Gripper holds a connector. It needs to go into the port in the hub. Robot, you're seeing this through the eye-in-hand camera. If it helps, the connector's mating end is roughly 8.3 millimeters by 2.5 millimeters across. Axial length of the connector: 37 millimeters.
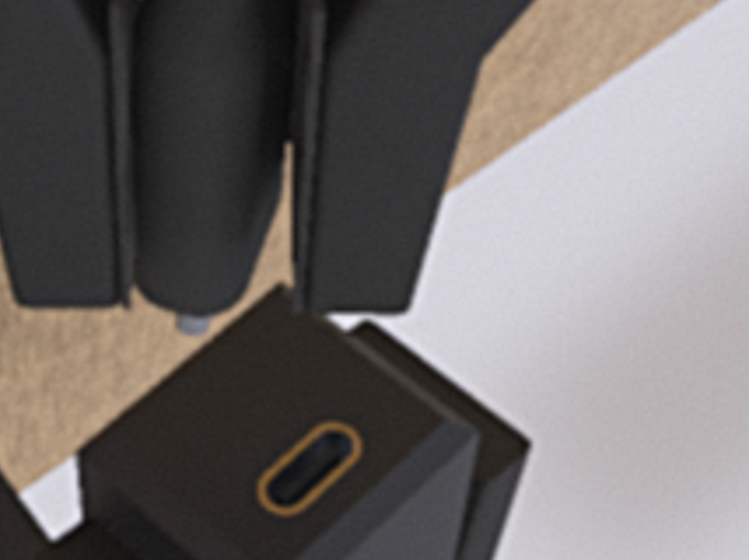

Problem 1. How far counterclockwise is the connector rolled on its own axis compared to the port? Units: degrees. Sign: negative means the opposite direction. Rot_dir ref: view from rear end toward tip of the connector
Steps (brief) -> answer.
Across its tip, its midline runs from [188, 287] to [221, 296]
Matched to the port, that would run from [192, 282] to [217, 302]
So it's rolled about 27° counterclockwise
Answer: +27
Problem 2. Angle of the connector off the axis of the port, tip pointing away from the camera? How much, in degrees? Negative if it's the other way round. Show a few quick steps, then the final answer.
If it were straight, the connector would be seen about 37° from end-on
It's seen about 35° from end-on
Its rear end leans 37 - 35 = 2° towards the camera, so its tip points away from the camera
Answer: +2
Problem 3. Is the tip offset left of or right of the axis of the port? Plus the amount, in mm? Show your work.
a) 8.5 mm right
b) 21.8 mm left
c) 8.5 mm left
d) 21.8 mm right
Tip at [204, 292], port at [309, 468]
Gap along the axis ≈ 21.0 mm
Pushed straight in, it lands at [204, 449]
Its miss has a component of 106.4 px left
Scale that way ≈ 12.54 px/mm
Offset = 106.4 / 12.54 = 8.5 mm
Answer: c
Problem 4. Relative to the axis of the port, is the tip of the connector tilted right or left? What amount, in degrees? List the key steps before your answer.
Tip at [204, 292]
20 mm back along its center line: [214, 111]
If it were straight, that would be at [205, 105]
The difference has a component of 9.4 px right
At about 15.62 px/mm, that's 9.4 / 15.62 = 0.6 mm
Its rear end leans asin(0.6 / 20) = 2° that way, so its tip points left
Answer: Left, 2°
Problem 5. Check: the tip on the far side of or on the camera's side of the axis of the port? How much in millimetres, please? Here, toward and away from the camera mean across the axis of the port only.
Far side, 1.3 mm
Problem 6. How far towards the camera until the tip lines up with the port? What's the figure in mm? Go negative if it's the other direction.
+1.3
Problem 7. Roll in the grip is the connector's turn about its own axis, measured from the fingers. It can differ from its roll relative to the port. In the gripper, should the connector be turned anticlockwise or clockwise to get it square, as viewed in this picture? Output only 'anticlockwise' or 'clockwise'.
anticlockwise
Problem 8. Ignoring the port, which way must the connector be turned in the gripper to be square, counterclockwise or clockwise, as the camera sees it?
It must be turned counterclockwise in the gripper.
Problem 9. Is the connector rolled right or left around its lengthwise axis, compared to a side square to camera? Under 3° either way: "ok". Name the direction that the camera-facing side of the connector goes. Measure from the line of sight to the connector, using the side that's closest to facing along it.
Left
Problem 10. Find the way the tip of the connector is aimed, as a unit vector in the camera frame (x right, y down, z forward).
[-0.02, 0.62, 0.78]
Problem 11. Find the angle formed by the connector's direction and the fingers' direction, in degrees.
2°
